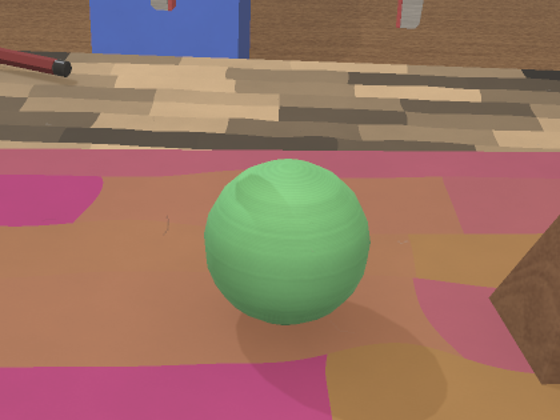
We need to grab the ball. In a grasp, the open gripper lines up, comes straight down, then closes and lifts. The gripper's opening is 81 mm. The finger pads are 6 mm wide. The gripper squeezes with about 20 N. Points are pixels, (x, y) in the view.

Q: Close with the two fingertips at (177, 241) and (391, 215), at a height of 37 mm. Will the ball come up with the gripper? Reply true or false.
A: true
